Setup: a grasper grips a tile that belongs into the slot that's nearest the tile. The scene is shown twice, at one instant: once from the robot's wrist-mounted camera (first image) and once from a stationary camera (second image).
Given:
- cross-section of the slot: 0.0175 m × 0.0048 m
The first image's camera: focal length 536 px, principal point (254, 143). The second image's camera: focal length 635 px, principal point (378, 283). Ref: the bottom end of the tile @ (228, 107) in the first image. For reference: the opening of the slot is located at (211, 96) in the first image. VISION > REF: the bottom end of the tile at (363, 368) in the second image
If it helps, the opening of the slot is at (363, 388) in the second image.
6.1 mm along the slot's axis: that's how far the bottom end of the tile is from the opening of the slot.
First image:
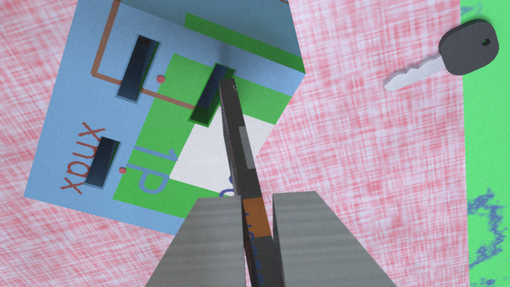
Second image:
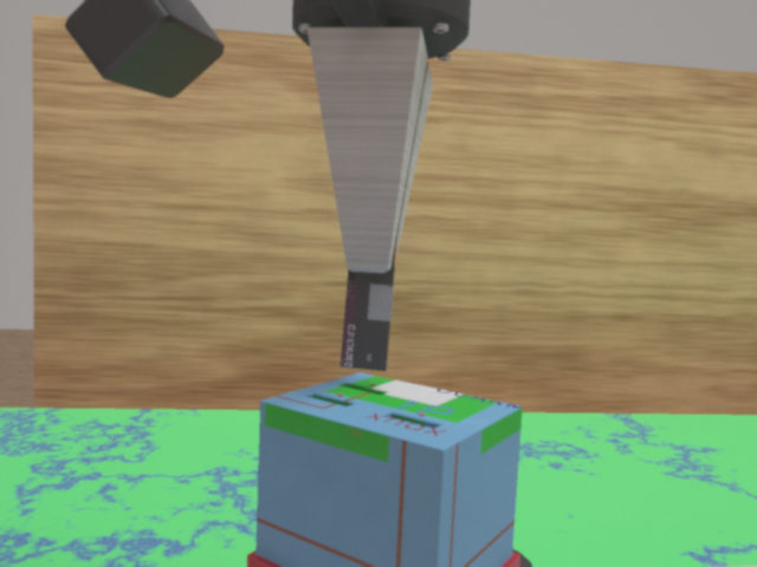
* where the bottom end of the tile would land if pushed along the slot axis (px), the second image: (362, 385)
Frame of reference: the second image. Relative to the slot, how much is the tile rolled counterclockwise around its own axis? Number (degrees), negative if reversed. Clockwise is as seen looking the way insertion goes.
27
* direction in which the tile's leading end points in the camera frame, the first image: [-0.16, -0.64, 0.75]
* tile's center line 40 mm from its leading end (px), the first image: (256, 240)
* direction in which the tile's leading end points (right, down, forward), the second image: [-0.08, 1.00, -0.01]
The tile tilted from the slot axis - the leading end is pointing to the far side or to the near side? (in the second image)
near side
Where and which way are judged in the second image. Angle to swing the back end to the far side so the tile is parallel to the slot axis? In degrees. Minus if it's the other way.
-6
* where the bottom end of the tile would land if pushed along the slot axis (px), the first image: (228, 92)
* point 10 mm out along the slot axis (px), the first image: (211, 121)
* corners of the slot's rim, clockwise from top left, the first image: (216, 64), (235, 71), (207, 126), (189, 120)
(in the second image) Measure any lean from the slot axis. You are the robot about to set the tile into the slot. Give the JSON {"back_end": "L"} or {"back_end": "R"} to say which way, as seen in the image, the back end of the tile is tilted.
{"back_end": "R"}
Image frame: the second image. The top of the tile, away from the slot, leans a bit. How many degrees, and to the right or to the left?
2° to the right
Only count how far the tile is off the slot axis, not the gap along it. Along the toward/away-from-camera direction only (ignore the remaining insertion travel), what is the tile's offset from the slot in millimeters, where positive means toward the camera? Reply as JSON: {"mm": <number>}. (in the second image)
{"mm": -4.1}
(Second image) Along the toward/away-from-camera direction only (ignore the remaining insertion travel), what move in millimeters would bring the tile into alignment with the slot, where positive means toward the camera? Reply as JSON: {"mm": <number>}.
{"mm": 4.1}
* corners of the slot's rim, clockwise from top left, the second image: (338, 385), (347, 382), (387, 391), (380, 394)
